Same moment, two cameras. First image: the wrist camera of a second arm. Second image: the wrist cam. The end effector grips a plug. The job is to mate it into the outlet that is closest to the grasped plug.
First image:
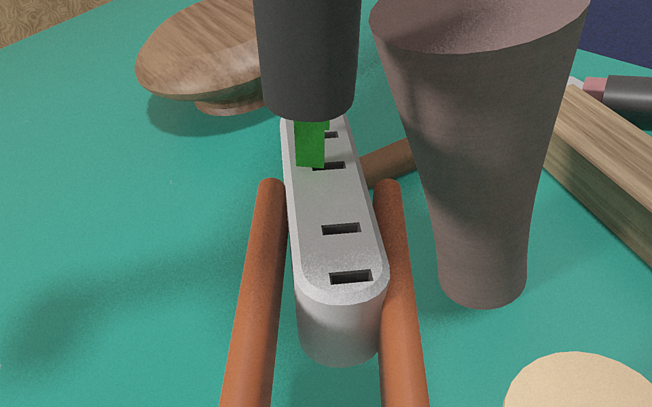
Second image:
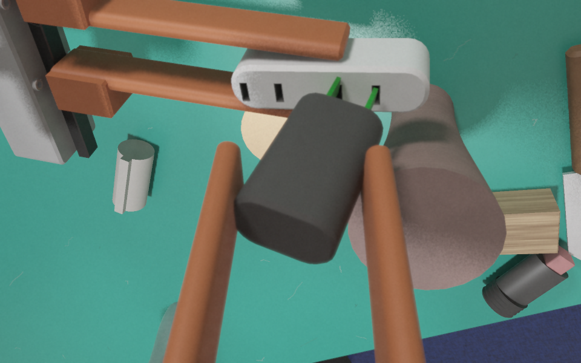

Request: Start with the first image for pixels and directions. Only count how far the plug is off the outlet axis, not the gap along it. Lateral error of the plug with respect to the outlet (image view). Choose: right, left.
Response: Left
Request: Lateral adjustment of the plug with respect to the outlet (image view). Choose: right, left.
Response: Right
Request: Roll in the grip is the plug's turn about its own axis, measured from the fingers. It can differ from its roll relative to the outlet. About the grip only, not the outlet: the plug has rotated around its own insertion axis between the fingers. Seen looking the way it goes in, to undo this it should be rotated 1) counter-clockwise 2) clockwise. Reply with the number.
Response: 1
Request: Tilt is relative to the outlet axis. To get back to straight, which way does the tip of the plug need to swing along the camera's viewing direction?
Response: Toward the camera
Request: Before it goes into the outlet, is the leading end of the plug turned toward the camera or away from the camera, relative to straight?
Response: away
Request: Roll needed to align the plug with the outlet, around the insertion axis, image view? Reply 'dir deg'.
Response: ccw 12
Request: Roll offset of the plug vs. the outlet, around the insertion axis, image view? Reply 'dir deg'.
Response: cw 12
